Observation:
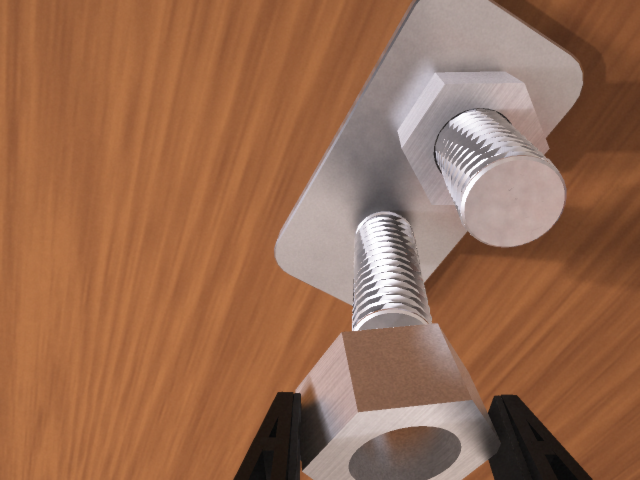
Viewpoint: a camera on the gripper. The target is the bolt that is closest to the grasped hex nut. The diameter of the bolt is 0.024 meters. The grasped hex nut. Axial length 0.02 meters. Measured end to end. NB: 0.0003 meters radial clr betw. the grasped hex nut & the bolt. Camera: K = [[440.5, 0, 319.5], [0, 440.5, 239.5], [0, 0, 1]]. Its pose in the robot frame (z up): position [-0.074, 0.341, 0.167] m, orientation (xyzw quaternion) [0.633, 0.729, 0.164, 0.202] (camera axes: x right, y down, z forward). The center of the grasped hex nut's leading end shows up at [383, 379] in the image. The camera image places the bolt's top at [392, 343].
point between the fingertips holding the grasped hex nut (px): [393, 413]
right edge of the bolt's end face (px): [432, 342]
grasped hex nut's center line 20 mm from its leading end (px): [404, 457]
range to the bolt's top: 12.9 cm
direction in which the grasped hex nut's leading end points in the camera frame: [-0.11, -0.58, 0.81]
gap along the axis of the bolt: 14.5 mm
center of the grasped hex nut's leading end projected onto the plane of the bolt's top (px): [381, 340]
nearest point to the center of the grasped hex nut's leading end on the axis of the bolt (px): [396, 383]

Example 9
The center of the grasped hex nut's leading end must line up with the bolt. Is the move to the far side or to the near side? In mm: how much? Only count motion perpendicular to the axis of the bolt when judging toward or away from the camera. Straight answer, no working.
far side, 1.4 mm

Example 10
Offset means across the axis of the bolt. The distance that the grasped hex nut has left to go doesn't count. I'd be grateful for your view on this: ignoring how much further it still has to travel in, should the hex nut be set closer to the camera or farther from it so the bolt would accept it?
farther

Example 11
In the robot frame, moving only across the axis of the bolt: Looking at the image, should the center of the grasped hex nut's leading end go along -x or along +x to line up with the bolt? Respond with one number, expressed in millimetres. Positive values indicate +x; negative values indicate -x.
+0.6

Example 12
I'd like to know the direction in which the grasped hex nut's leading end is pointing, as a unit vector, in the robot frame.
[-0.08, -0.21, -0.97]

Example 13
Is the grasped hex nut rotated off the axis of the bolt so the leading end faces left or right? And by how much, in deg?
left, 11°

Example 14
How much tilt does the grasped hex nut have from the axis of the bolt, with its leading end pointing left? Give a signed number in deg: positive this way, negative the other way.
+11

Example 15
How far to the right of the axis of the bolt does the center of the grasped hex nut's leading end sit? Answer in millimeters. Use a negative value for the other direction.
-3.2

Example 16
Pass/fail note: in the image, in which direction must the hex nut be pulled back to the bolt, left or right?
Right

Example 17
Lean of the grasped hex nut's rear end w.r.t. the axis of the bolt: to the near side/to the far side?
far side

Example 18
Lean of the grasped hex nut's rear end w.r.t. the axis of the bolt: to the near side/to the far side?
far side

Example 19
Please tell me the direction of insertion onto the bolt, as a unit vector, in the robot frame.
[0.00, 0.00, -1.00]
